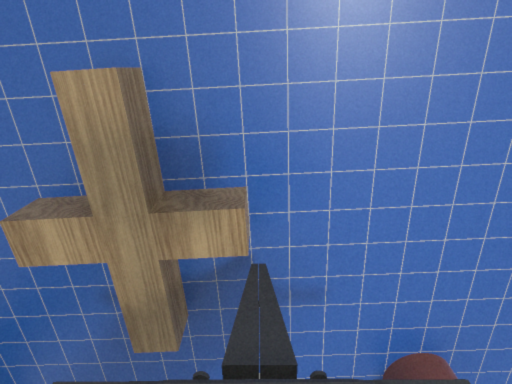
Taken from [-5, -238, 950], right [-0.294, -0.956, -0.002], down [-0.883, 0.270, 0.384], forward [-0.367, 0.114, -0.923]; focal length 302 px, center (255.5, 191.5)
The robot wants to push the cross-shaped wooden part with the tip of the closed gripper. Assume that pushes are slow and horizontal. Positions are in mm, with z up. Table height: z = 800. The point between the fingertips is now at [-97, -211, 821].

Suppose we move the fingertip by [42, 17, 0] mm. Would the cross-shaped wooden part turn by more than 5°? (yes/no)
yes
